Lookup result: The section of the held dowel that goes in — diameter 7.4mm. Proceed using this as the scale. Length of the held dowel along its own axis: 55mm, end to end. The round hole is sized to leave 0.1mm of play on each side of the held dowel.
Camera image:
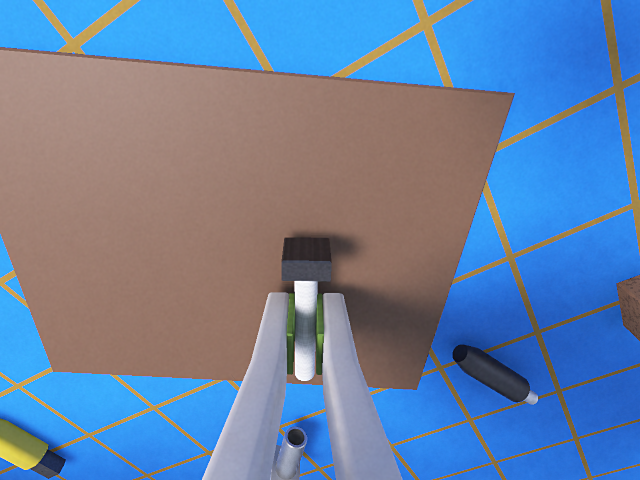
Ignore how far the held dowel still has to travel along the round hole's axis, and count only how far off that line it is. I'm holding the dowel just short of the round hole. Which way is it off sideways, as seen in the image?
Left.
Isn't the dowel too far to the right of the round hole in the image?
No
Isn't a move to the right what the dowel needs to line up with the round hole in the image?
Yes
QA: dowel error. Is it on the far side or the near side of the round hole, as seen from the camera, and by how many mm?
Near side, 3.6 mm
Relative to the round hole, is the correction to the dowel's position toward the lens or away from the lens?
Away from the lens
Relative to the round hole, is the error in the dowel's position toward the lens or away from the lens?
Toward the lens
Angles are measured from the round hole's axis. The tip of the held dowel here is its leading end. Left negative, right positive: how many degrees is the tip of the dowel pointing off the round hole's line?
11°
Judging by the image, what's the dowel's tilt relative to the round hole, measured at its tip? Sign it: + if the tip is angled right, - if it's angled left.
11°
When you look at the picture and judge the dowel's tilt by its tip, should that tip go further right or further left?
The tip should go further left.
